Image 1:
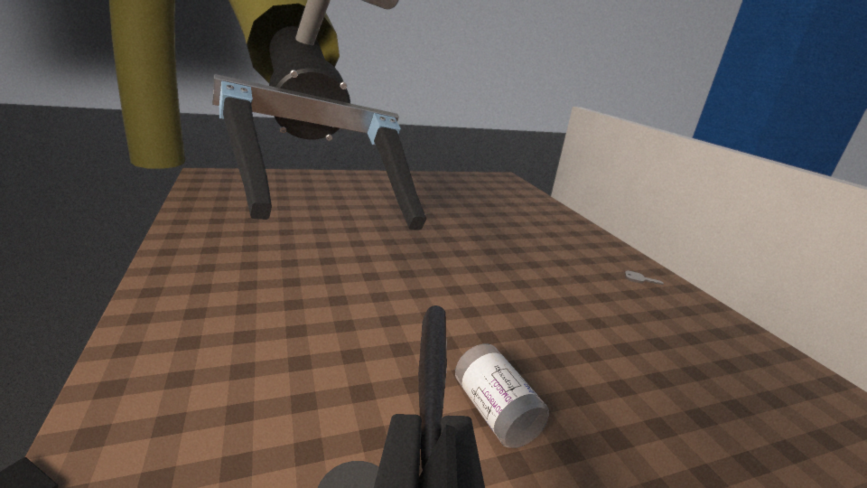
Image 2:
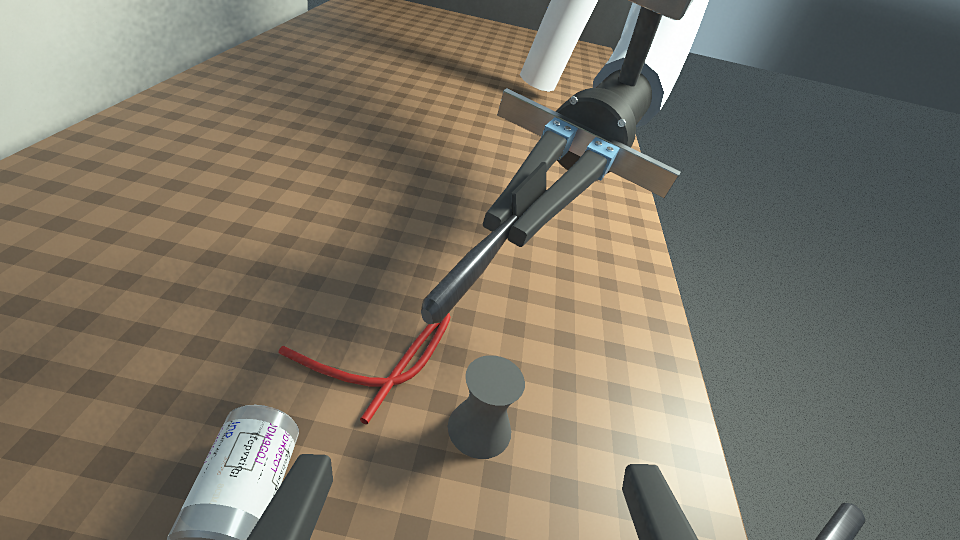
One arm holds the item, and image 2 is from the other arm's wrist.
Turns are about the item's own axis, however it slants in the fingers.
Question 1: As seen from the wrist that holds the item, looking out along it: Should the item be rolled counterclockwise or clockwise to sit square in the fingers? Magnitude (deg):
counterclockwise, 20°
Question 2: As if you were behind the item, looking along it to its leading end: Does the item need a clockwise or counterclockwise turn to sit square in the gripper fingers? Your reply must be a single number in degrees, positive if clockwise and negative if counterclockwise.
-20
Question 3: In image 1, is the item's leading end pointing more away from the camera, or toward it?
away
